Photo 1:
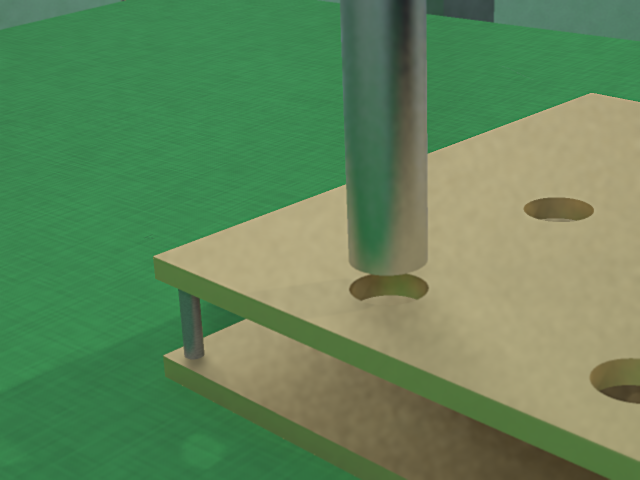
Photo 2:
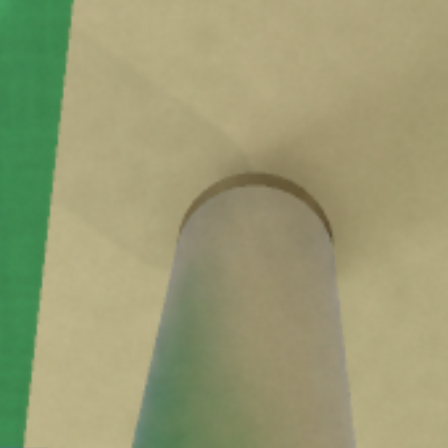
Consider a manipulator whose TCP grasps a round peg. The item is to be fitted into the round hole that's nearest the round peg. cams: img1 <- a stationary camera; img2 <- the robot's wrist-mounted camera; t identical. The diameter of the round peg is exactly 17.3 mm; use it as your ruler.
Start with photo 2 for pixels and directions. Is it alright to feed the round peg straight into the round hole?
Yes. It's lined up and straight, so slide it straight in.
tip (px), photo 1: [388, 259]
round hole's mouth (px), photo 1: [388, 288]
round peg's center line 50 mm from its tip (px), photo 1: [383, 32]
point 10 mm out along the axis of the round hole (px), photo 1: [387, 246]
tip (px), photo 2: [254, 264]
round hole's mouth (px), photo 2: [255, 249]
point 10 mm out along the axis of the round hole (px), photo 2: [254, 270]
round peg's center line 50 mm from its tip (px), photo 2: [246, 406]
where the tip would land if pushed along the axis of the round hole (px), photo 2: [255, 249]
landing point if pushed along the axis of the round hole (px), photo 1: [388, 288]
